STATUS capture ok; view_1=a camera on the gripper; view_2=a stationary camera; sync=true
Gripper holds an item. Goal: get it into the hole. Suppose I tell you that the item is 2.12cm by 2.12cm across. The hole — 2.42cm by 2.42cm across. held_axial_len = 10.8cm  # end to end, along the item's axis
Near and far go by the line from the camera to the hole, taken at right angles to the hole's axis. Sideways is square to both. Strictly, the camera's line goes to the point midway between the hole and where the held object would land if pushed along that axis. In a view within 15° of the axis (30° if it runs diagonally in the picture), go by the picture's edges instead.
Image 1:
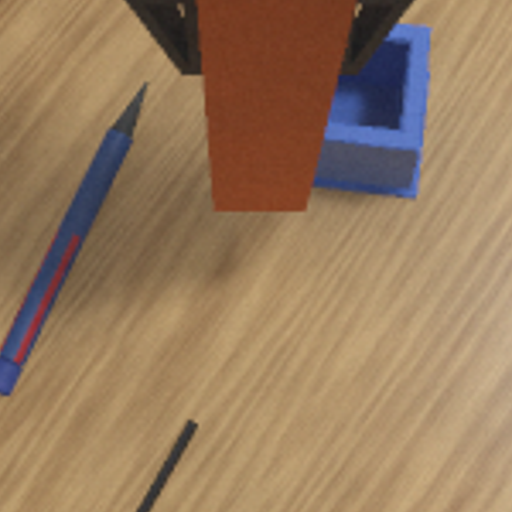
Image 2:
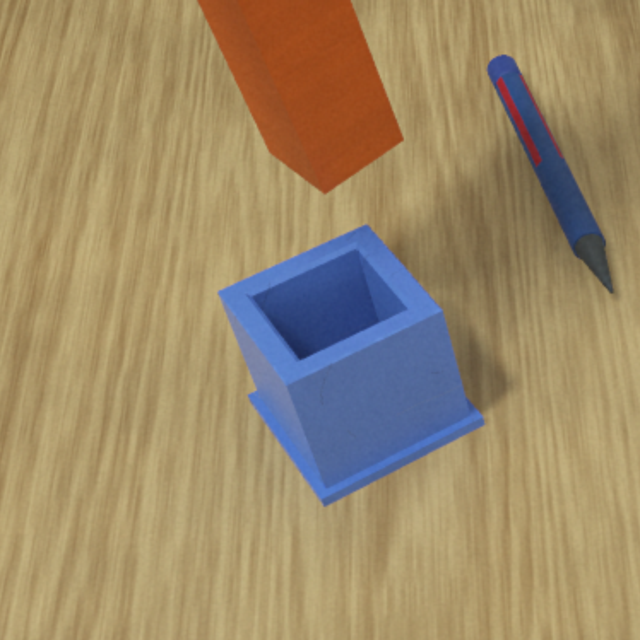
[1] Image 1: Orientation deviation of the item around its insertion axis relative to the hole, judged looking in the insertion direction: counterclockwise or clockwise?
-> counterclockwise
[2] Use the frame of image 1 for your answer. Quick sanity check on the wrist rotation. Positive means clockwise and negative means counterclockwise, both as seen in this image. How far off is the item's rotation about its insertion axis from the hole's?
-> -9°
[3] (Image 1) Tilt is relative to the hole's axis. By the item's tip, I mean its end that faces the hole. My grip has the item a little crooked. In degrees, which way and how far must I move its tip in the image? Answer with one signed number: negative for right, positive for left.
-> -6°
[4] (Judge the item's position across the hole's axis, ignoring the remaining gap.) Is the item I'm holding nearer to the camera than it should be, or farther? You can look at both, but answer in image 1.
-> It's nearer than it should be.
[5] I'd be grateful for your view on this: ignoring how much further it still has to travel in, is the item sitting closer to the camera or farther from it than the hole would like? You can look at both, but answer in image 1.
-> closer
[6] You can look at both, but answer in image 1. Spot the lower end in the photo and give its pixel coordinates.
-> [259, 168]
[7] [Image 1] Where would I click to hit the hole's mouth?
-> [357, 79]
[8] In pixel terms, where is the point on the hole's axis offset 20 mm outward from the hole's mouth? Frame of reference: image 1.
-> [359, 44]
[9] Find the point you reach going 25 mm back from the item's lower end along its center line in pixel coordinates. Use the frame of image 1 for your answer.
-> [262, 130]
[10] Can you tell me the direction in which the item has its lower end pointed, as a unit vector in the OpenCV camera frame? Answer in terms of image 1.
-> [-0.03, 0.39, 0.92]
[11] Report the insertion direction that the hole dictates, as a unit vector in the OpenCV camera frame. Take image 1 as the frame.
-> [0.07, 0.40, 0.92]
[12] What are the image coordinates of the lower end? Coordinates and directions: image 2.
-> [336, 146]
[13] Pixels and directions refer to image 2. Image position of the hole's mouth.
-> [328, 299]
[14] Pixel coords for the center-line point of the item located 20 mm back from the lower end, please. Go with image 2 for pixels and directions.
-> [304, 71]
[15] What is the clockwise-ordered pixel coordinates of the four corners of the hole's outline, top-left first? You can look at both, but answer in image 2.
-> [250, 293], [355, 245], [407, 306], [298, 357]
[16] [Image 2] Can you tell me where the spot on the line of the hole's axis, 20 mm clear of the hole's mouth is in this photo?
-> [302, 223]
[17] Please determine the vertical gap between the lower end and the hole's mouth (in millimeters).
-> 11.4
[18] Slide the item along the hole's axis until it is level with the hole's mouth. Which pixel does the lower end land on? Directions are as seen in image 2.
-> [349, 188]
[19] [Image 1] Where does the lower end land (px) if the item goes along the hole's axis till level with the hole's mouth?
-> [263, 182]
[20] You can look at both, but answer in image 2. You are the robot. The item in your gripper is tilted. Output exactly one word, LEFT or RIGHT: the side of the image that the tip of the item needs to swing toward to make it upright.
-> LEFT
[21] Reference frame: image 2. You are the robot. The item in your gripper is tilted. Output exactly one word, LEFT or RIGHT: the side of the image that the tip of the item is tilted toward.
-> RIGHT
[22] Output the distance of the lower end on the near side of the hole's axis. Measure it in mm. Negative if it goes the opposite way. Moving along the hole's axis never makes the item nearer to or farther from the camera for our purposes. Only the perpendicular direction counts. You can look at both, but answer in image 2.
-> -34.3
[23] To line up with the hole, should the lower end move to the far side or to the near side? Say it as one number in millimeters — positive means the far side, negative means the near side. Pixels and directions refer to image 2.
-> -34.3
